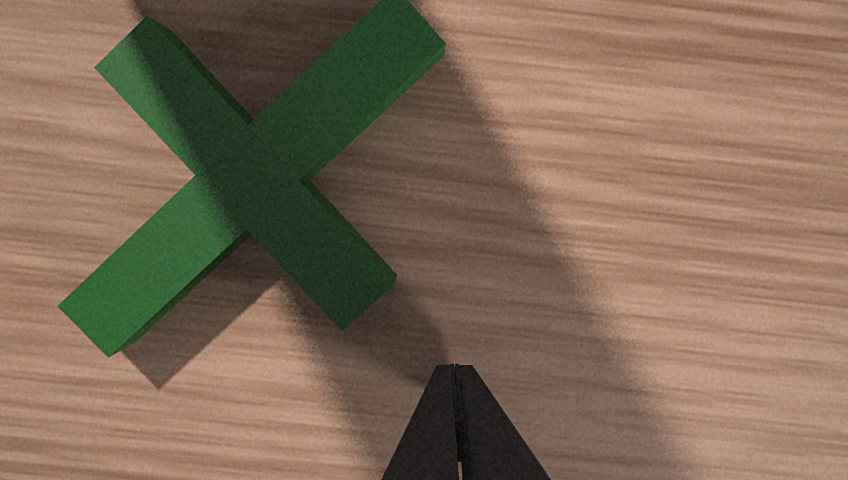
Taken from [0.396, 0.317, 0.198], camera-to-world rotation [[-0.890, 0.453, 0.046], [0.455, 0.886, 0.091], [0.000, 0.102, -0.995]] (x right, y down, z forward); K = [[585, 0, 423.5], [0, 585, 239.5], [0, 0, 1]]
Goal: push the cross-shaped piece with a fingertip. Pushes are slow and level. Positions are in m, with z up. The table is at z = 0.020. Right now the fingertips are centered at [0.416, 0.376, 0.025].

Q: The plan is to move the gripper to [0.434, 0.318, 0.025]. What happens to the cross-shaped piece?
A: It slides along with almost no turn.
